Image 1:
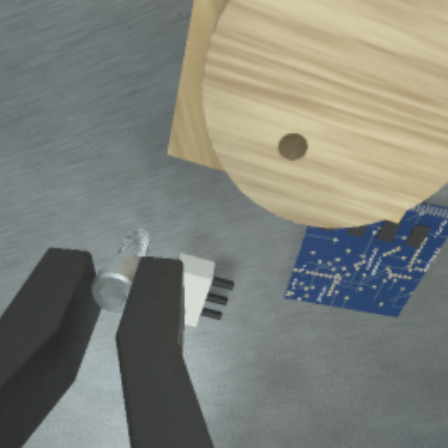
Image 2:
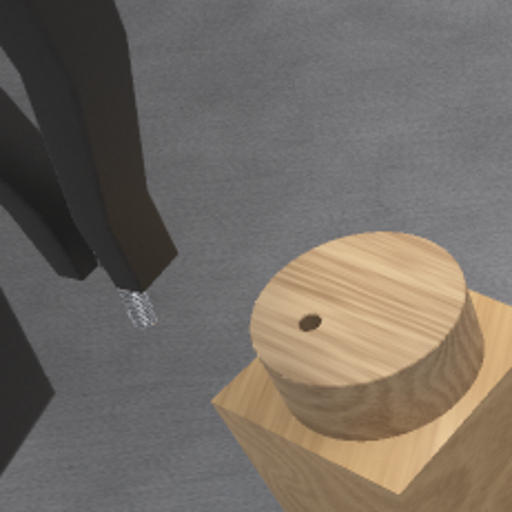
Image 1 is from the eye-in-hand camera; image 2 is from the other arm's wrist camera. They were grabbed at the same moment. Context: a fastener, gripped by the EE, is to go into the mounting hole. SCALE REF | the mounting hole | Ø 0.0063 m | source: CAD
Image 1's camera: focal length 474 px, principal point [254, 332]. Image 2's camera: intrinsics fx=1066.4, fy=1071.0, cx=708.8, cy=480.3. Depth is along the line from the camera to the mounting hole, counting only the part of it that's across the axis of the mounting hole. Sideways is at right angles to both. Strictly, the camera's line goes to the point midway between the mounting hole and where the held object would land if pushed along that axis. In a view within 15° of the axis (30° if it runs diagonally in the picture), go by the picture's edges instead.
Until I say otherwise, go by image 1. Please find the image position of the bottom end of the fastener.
[139, 239]
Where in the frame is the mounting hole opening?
[293, 148]
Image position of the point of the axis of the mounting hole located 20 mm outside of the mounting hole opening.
[293, 200]
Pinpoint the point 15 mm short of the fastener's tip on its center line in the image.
[123, 273]
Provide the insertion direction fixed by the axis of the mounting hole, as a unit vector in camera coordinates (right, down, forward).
[0.05, -0.75, 0.65]
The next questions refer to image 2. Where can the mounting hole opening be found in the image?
[309, 322]
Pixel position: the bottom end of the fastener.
[145, 322]
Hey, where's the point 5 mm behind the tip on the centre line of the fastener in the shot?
[138, 306]
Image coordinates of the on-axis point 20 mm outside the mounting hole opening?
[281, 267]
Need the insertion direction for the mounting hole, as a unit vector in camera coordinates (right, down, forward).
[0.05, 0.58, 0.81]
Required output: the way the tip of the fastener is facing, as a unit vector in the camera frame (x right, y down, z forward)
[-0.01, 0.72, 0.69]
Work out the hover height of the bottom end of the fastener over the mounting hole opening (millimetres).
11.3
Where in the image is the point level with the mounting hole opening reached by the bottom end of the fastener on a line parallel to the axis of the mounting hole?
[165, 351]
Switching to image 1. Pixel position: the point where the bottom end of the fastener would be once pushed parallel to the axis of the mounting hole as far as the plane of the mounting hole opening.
[148, 211]
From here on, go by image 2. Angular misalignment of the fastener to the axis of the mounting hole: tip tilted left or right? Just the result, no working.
Left
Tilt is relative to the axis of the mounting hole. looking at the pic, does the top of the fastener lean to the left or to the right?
right
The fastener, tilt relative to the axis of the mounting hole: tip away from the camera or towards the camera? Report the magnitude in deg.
7 degrees towards
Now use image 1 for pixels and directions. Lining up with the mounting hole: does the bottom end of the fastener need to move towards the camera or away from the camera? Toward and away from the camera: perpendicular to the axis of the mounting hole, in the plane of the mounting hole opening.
Towards
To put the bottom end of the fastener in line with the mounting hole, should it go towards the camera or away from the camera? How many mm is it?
24.4 mm towards
